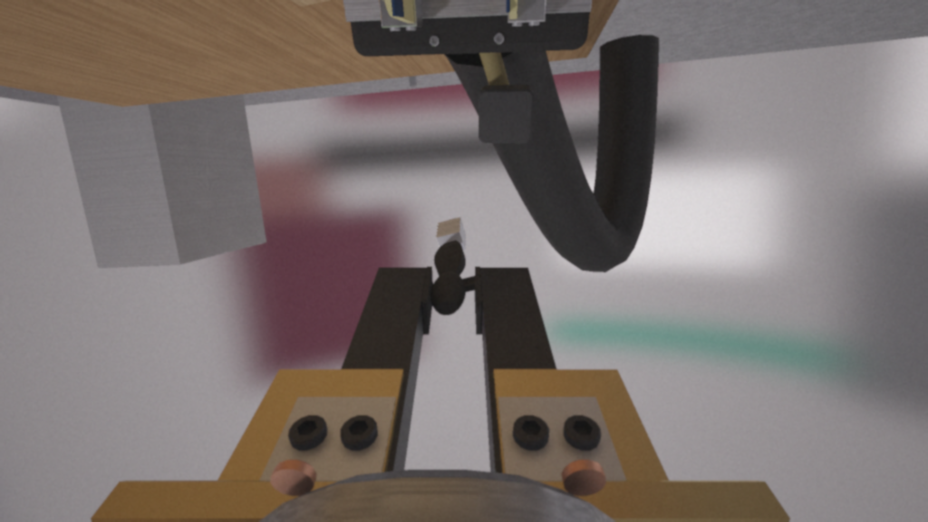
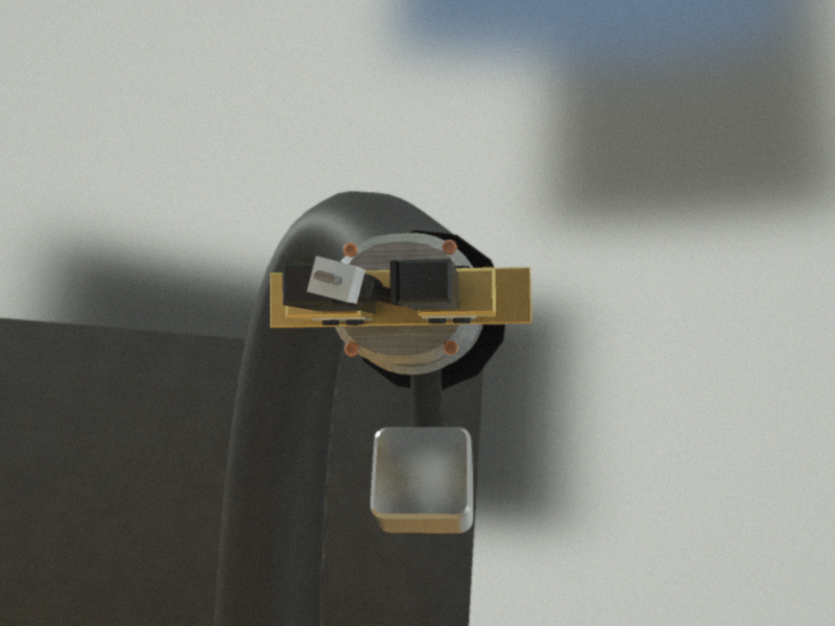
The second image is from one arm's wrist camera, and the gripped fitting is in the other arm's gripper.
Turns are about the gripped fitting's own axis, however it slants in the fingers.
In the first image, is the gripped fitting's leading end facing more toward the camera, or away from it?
away

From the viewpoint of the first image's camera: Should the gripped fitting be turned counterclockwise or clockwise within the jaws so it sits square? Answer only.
clockwise

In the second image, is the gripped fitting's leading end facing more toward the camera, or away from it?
toward
